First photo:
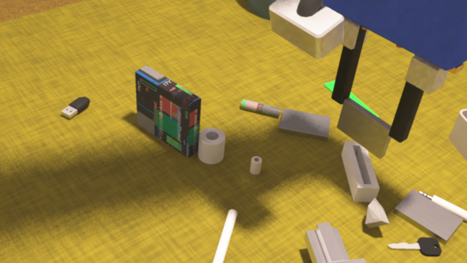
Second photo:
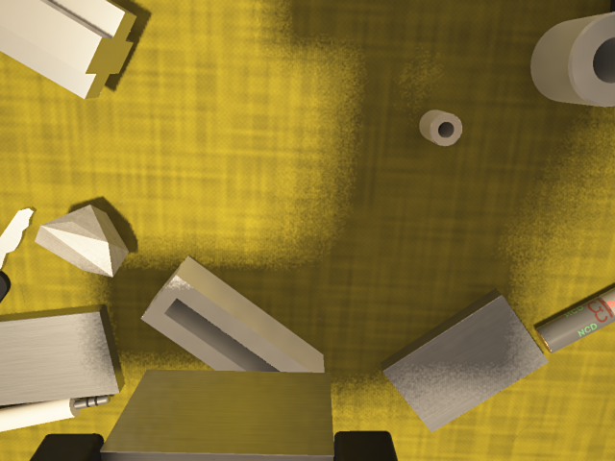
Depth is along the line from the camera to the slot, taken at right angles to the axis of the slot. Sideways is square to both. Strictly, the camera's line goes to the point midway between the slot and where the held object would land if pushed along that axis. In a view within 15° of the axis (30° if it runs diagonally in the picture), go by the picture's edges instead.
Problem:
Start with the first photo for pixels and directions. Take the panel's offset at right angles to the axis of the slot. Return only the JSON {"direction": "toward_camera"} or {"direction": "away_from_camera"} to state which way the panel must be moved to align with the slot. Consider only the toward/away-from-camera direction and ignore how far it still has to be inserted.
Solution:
{"direction": "away_from_camera"}
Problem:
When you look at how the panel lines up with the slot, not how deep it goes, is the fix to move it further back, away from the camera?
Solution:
Yes
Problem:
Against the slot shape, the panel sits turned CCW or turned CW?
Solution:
CCW
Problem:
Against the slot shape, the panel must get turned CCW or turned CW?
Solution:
CW
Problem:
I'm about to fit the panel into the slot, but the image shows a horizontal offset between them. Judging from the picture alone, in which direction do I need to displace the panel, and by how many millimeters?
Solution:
Right, 8.0 mm.
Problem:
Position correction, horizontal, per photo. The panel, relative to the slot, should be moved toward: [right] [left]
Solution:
Right
